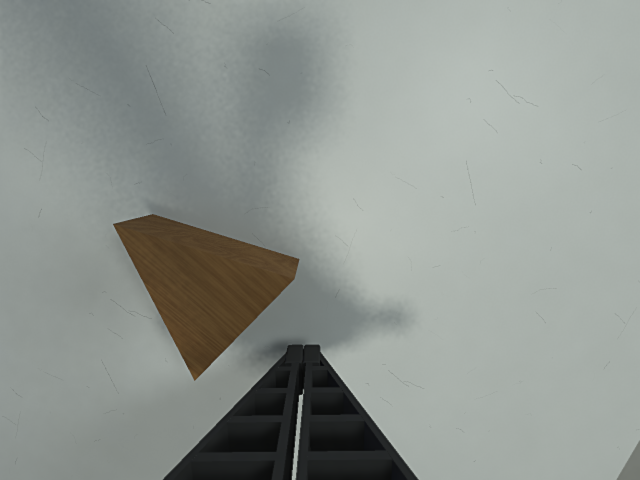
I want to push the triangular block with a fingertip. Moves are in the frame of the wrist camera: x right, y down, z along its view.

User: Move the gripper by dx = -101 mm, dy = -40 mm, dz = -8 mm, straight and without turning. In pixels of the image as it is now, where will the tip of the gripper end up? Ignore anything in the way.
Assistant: [96, 284]

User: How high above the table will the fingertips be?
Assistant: 14 mm

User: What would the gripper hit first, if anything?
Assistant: The triangular block

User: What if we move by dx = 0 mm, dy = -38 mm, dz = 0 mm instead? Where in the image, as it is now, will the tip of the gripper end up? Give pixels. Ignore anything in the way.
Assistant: [304, 285]

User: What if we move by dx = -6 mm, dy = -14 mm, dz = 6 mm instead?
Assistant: [293, 328]

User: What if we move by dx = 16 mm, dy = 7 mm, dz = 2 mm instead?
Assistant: [334, 371]

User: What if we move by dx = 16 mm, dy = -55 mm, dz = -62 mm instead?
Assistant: [346, 259]

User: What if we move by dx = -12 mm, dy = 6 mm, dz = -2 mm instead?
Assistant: [281, 373]
